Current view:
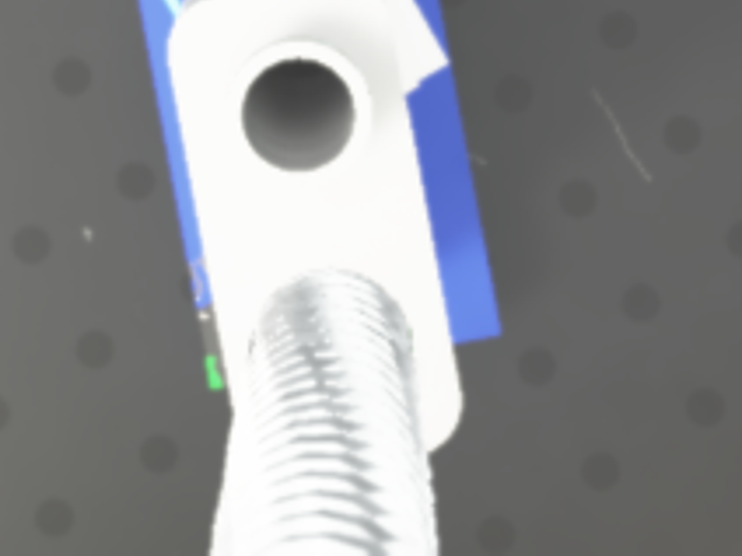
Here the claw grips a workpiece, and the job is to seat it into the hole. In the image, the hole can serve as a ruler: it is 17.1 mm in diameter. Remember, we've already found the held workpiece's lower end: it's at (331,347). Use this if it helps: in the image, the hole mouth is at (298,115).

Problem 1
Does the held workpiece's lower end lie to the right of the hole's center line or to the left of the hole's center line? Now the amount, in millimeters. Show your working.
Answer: Tip at (331,347), hole at (298,115)
Gap along the axis ≈ 76.1 mm
Pushed straight in, it lands at (319,123)
Its miss has a component of 21.0 px to the right
Scale that way ≈ 6.84 px/mm
Offset = 21.0 / 6.84 = 3.1 mm
Answer: right, 3.1 mm
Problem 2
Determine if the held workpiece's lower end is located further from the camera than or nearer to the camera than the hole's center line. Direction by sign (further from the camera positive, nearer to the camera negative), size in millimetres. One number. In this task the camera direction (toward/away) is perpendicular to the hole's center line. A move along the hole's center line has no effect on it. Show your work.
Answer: Tip at (331,347), hole at (298,115)
Gap along the axis ≈ 76.1 mm
Pushed straight in, it lands at (319,123)
Its miss has a component of 9.2 px further from the camera
Scale that way ≈ 6.84 px/mm
Offset = 9.2 / 6.84 = 1.3 mm
Answer: 1.3
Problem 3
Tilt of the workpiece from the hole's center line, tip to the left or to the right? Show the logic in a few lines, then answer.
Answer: Tip at (331,347)
30 mm back along its center line: (325,522)
If it were straight, that would be at (341,522)
The difference has a component of 15.4 px to the left
At about 13.55 px/mm, that's 15.4 / 13.55 = 1.1 mm
Its tail end leans asin(1.1 / 30) = 2° that way, so its tip points to the right
Answer: right
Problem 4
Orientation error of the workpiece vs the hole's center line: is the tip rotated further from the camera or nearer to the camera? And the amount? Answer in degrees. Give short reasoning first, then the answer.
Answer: Tip at (331,347)
30 mm back along its center line: (325,522)
If it were straight, that would be at (341,522)
The difference has a component of 0.9 px nearer to the camera
At about 13.54 px/mm, that's 0.9 / 13.54 = 0.1 mm
Its tail end leans asin(0.1 / 30) = 0° that way
Answer: 0°
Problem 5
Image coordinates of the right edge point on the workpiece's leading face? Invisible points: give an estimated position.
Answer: (408,346)
